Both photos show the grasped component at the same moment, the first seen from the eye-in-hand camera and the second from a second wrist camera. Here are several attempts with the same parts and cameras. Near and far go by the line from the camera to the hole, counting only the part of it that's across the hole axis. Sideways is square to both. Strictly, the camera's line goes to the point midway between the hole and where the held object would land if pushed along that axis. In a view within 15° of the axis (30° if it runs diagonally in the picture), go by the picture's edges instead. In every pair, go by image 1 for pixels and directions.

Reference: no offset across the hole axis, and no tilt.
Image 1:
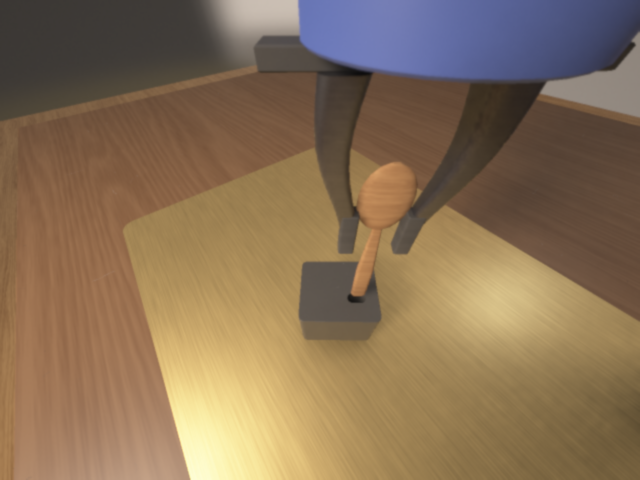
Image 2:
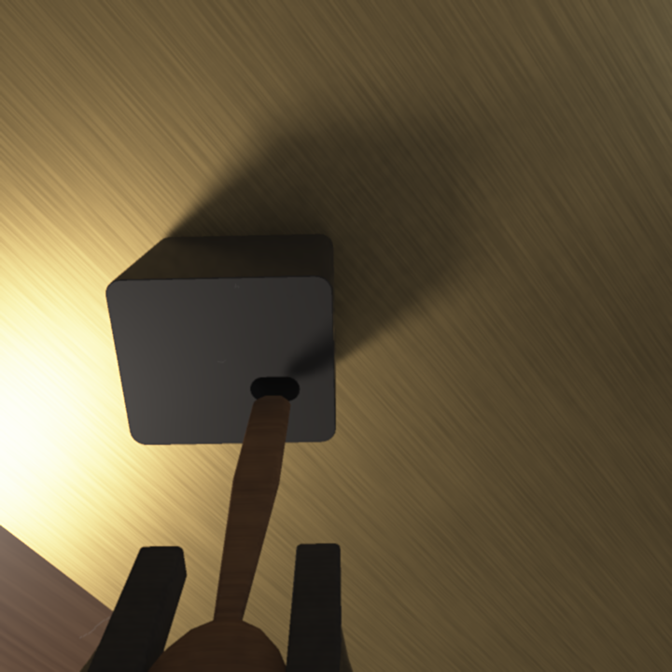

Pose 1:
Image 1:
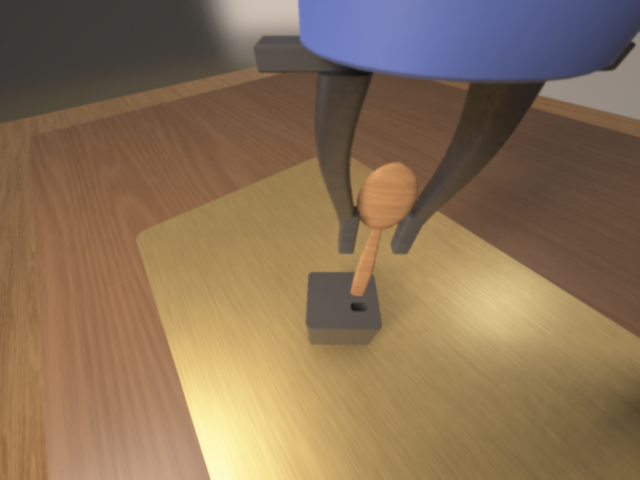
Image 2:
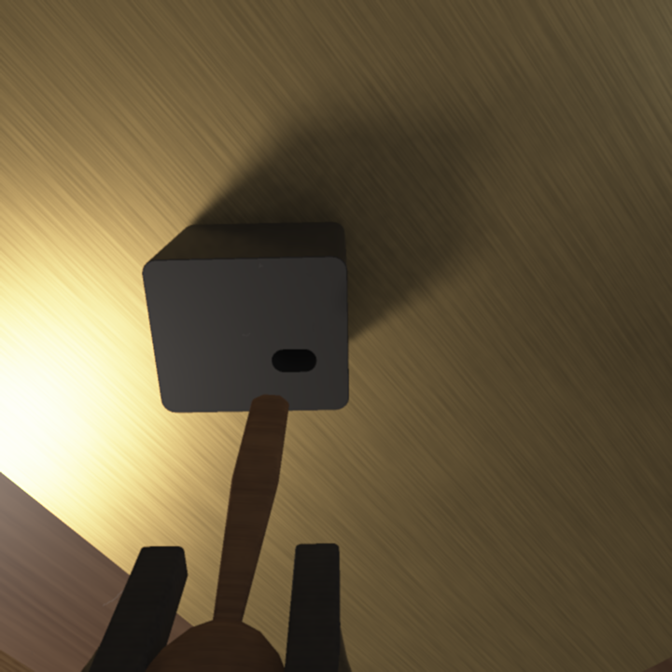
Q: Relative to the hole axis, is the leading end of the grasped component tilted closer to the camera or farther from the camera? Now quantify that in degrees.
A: 0 degrees
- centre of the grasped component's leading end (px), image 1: (356, 294)
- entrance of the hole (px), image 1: (358, 306)
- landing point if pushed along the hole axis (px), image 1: (353, 306)
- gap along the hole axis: 29 mm

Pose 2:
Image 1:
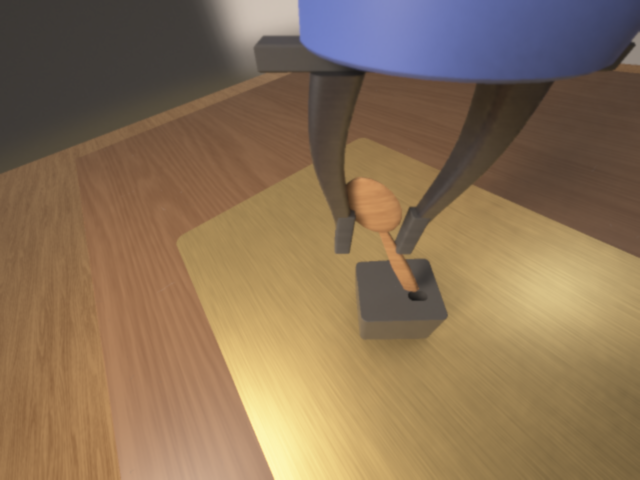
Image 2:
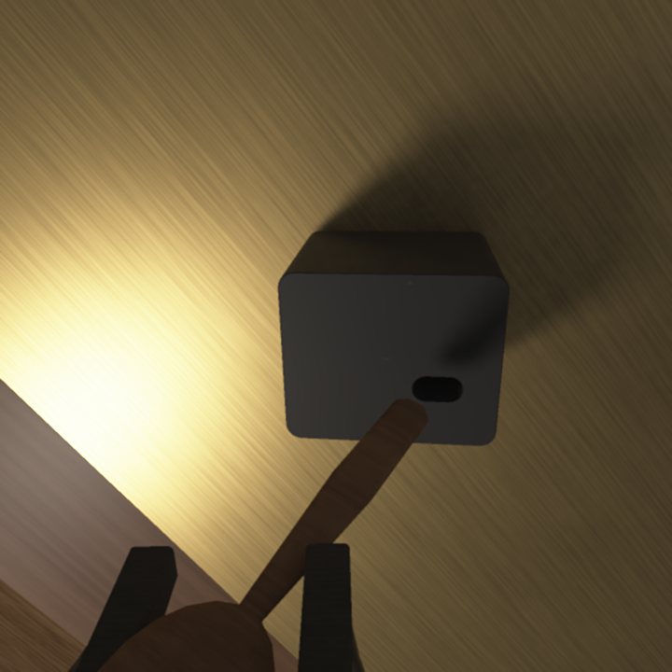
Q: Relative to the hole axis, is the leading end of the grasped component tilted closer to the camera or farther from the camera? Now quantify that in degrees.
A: farther, 14 degrees
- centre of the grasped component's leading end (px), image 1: (411, 289)
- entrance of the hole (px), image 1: (417, 295)
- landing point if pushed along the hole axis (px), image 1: (409, 295)
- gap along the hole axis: 13 mm
